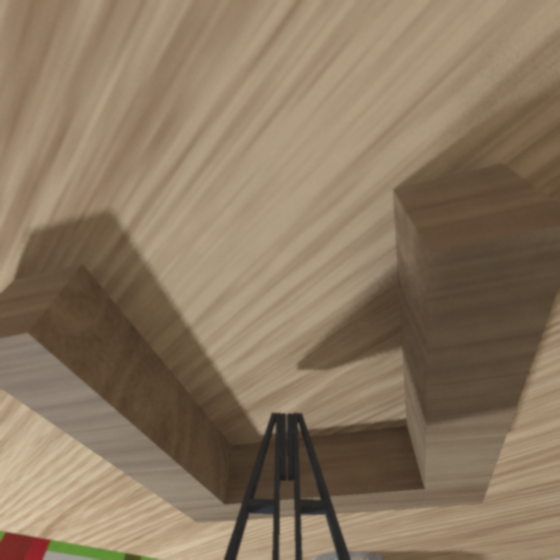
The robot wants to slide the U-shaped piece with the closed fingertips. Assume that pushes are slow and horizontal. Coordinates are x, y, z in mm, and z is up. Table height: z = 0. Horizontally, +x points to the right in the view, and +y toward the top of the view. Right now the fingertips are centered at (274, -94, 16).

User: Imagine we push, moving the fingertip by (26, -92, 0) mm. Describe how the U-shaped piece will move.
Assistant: It slides along with almost no turn.

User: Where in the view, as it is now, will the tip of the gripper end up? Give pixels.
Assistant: (331, 498)

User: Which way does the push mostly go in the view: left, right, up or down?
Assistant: down
